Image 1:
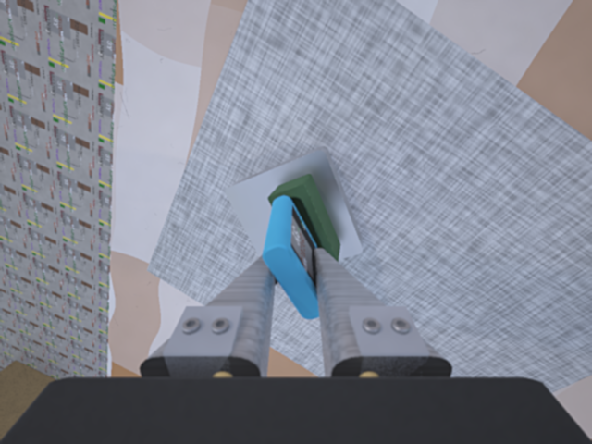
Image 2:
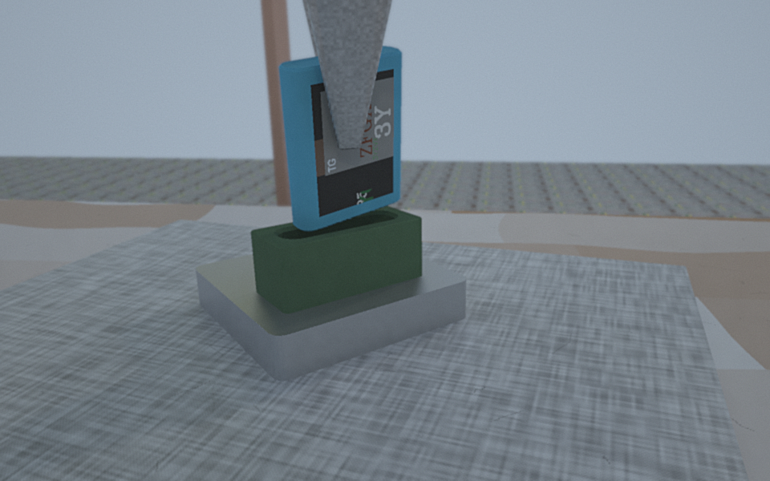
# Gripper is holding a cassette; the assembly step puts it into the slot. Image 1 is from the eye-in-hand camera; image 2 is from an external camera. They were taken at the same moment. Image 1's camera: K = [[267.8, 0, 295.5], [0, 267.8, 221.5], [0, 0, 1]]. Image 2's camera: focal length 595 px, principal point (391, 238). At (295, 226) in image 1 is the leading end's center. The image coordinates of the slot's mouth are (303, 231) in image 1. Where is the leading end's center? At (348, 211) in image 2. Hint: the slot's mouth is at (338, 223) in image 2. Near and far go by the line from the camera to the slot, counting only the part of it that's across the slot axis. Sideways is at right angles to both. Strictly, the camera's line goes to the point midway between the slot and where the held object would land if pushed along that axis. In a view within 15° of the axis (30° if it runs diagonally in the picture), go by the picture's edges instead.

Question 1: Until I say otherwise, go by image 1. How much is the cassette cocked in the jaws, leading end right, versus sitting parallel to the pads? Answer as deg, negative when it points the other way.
0
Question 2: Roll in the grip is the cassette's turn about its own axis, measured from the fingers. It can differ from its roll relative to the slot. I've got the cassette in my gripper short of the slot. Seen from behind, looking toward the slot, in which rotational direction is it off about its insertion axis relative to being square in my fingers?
Counter-clockwise
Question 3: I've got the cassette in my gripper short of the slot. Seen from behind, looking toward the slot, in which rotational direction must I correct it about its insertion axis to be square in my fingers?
Clockwise
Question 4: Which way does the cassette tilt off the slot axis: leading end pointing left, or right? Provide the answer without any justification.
left
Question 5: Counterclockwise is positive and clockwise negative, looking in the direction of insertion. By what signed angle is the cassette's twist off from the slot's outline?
+2°
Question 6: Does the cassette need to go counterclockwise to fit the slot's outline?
No
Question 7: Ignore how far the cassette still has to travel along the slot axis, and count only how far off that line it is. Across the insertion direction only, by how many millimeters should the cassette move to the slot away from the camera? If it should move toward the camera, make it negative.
+2 mm
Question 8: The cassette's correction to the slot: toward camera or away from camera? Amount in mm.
Away from camera, 2 mm.
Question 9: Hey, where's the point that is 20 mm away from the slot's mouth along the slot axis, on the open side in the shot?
(296, 247)
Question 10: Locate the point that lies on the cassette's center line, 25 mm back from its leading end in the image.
(295, 249)
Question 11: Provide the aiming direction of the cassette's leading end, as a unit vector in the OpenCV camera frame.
[0.00, -0.44, 0.90]
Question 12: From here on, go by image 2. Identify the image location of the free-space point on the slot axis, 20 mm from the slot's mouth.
(335, 166)
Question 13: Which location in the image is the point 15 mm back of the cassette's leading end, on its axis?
(347, 172)
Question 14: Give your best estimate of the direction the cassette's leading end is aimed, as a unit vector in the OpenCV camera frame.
[0.00, 0.87, 0.50]
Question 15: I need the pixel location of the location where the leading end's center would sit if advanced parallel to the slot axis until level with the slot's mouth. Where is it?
(349, 219)
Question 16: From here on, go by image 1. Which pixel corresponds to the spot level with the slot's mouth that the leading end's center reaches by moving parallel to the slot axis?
(296, 224)
